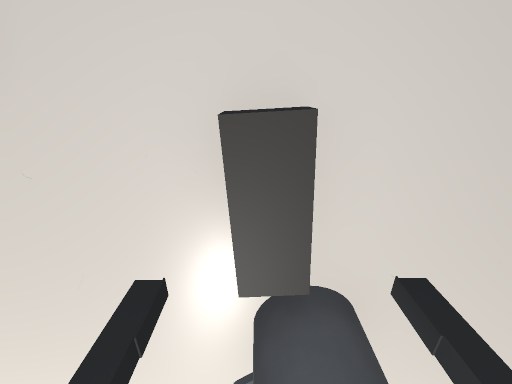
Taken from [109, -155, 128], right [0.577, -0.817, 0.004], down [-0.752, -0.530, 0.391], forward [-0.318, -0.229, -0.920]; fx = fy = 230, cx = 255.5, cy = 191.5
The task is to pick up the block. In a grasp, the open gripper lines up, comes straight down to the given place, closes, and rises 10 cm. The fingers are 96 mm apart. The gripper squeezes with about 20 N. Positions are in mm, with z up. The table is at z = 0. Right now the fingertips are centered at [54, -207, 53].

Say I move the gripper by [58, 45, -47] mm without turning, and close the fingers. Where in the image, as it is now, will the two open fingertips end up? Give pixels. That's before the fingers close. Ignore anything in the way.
[170, 97] and [367, 96]

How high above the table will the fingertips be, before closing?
7 mm

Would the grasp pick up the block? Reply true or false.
false

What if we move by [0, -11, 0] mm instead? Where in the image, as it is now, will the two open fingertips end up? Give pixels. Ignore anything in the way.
[189, 297] and [409, 295]

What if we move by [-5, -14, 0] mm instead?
[189, 306] and [404, 305]

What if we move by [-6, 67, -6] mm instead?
[8, 209] and [255, 208]

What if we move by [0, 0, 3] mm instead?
[164, 292] and [396, 290]

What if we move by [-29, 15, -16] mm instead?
[125, 284] and [311, 283]

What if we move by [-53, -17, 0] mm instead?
[149, 365] and [335, 363]

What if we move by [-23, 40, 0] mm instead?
[55, 280] and [285, 278]
